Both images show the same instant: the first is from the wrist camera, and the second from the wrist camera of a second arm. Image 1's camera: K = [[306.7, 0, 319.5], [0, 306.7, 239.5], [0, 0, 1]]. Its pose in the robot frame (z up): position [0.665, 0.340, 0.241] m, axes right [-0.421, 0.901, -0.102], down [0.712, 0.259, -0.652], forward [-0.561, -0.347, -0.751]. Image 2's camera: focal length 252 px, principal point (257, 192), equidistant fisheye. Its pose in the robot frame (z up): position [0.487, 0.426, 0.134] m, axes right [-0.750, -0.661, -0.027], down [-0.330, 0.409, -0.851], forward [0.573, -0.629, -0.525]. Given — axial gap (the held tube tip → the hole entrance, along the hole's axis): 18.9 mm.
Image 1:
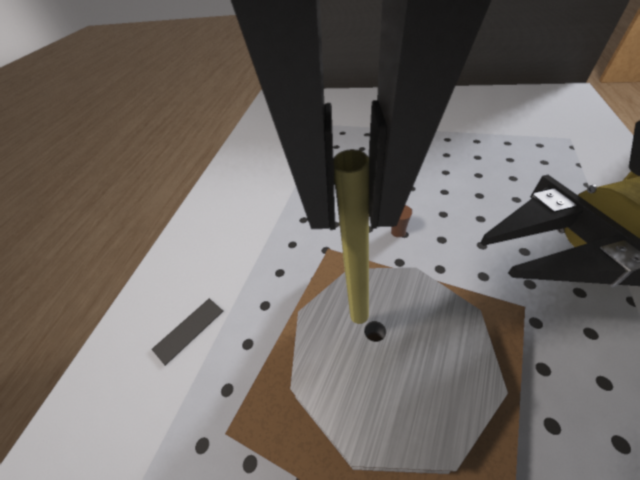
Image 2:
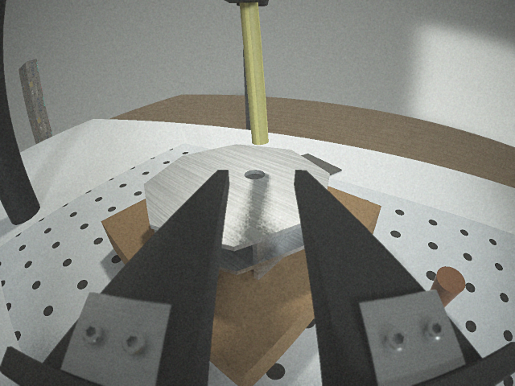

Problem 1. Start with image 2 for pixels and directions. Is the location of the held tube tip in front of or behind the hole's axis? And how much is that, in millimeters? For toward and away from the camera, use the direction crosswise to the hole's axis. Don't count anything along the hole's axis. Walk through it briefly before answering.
Image 2: lower end at (260, 142), hole at (254, 174)
Image 1: lower end at (359, 315), hole at (375, 331)
Let g be the gap along the axis, d the offset away from image 2's camera, and s the offset to the right in image 2
s ≈ 4.3 mm
In image 2 it looks 20.7 mm out along the axis: 0.89 g + 0.46 d - 0.01 s = 20.7
In image 1 it looks -9.5 mm across the axis (right is positive): -0.88 d - 0.47 s = -9.5
Solving: g = 18.9 mm, d = 8.5 mm
=> behind, 8.5 mm
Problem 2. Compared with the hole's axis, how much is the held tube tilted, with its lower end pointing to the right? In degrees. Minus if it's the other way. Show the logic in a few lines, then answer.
Lower end at (260, 142)
50 mm back along its center line: (254, 64)
If it were straight, that would be at (258, 64)
The difference has a component of 4.3 px to the left
At about 1.7 px/mm, that's 4.3 / 1.7 = 2.5 mm
Its top leans asin(2.5 / 50) = 3° that way, so its lower end points to the right
=> 3
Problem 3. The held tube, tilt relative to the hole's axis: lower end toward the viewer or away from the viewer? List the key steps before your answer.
If it were straight, the held tube would be seen about 70° from end-on
It's seen about 72° from end-on
Its top leans 72 - 70 = 2° away from the viewer, so its lower end points toward the viewer
=> toward
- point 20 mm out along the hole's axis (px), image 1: (376, 316)
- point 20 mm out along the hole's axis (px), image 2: (253, 145)
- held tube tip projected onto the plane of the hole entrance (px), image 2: (261, 168)
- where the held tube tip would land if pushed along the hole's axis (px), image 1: (359, 329)
